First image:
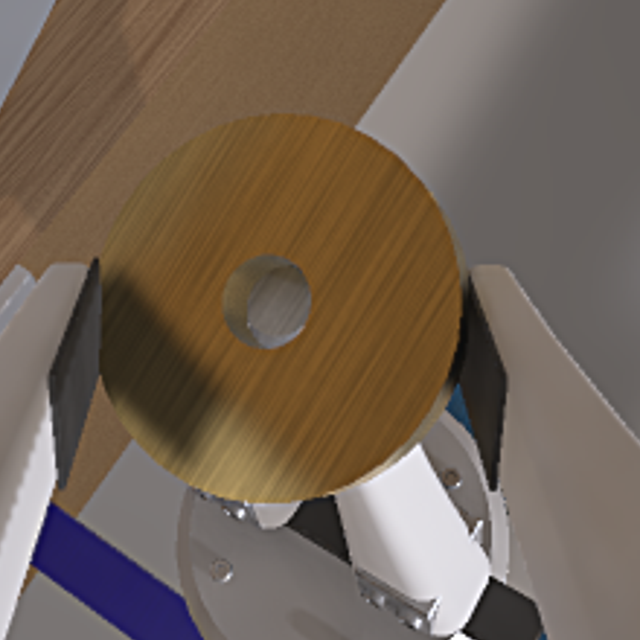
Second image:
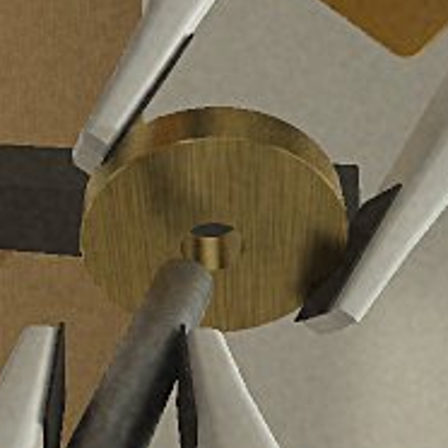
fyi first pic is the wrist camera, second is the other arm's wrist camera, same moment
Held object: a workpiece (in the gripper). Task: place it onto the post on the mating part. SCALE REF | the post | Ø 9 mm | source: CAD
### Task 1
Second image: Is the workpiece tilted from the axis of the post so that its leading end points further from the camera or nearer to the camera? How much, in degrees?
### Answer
4° further
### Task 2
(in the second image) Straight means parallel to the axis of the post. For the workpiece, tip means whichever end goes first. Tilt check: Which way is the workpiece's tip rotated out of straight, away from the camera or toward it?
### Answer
The tip is rotated 4° away from the camera.
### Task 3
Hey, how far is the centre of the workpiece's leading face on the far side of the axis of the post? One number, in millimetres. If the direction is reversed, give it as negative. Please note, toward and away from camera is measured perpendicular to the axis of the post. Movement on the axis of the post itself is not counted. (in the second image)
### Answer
-1.9
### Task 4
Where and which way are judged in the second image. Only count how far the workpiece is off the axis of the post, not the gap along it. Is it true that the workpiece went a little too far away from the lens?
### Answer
No
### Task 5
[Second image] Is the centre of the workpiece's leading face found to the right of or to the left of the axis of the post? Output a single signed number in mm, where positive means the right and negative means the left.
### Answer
1.6
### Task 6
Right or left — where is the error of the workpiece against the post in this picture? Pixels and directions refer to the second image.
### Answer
Right
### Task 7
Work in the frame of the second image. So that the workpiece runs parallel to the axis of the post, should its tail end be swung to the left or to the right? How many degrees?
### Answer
18° right
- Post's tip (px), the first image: [278, 299]
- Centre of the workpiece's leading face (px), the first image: [288, 309]
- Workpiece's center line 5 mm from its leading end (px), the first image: [273, 304]
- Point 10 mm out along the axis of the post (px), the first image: [278, 288]
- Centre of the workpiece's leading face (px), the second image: [212, 247]
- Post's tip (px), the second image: [184, 282]
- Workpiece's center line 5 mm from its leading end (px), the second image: [211, 225]
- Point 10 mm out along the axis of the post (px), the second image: [201, 246]
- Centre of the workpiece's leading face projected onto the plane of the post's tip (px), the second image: [198, 277]
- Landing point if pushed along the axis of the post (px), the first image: [287, 317]
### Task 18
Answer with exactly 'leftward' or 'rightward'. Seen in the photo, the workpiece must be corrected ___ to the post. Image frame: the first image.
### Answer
leftward
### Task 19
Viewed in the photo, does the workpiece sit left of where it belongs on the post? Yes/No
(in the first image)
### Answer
No
